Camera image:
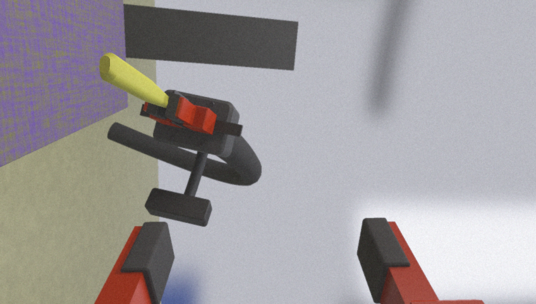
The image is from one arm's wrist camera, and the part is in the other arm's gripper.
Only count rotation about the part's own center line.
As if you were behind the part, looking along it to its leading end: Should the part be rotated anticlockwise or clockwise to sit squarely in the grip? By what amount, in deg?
12 deg anticlockwise
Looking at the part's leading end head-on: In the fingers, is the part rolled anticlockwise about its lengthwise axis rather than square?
yes
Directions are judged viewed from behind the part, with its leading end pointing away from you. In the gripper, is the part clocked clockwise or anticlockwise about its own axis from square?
clockwise
